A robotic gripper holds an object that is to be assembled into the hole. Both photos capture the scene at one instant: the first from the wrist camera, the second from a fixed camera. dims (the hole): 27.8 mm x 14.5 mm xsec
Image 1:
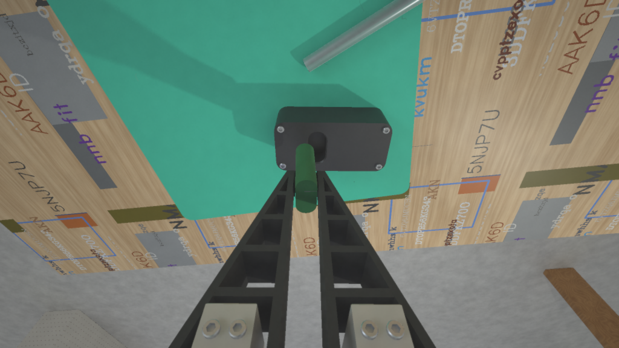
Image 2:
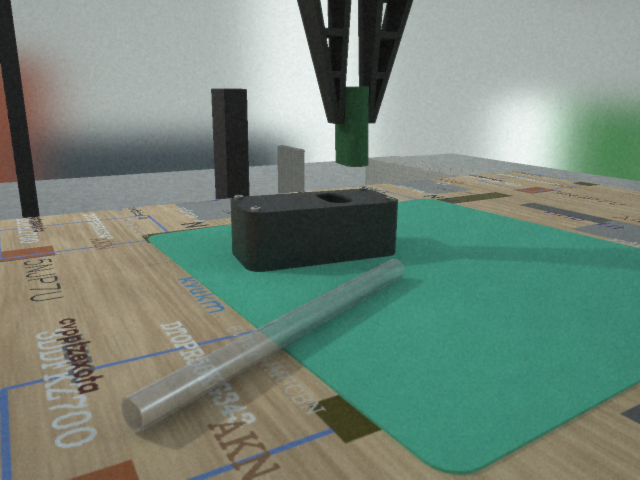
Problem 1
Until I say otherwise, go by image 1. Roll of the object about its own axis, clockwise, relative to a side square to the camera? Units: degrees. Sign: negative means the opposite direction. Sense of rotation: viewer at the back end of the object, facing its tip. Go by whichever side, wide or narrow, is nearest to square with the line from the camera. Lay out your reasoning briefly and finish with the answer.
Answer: Across its tip, its midline runs from x=295, y=159 to x=313, y=159
Square to the camera, that would run from x=295, y=159 to x=313, y=158
So it's rolled about 2° clockwise
So: 2
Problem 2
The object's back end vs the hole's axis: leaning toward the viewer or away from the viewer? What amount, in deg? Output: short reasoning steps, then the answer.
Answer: Tip at x=304, y=159
30 mm back along its center line: x=305, y=184
If it were straight, that would be at x=304, y=184
The difference has a component of 0.1 px away from the viewer
At about 1.22 px/mm, that's 0.1 / 1.22 = 0.1 mm
Its back end leans asin(0.1 / 30) = 0° that way
So: 0°
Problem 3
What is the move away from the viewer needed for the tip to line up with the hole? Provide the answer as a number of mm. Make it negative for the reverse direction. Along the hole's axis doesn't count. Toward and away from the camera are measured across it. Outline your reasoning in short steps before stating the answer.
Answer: Image 1: tip at x=304, y=159, hole at x=316, y=148
Image 2: tip at x=351, y=163, hole at x=334, y=197
Let g be the gap along the axis, d the offset away from image 1's camera, and s the offset to the right in image 1
s ≈ -9.4 mm
In image 1 it looks 7.4 mm out along the axis: 0.5 g + 0.86 d + 0.04 s = 7.4
In image 2 it looks 19.9 mm out along the axis: 0.98 g + 0.18 d - 0.09 s = 19.9
Solving: g = 19.9 mm, d = -2.5 mm
So: 2.5
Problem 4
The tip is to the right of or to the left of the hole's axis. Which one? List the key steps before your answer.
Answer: Tip at x=304, y=159, hole at x=316, y=148
Gap along the axis ≈ 19.9 mm
Pushed straight in, it lands at x=305, y=145
Its miss has a component of 11.8 px to the left
Scale that way ≈ 1.24 px/mm
Offset = 11.8 / 1.24 = 9.5 mm
So: left
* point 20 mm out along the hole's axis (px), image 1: x=317, y=162
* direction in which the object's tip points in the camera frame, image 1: [-0.04, -0.59, 0.81]
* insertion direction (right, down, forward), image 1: [0.00, -0.58, 0.81]
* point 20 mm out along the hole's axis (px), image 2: x=334, y=163
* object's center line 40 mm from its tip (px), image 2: x=351, y=92
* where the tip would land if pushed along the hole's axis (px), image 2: x=350, y=197
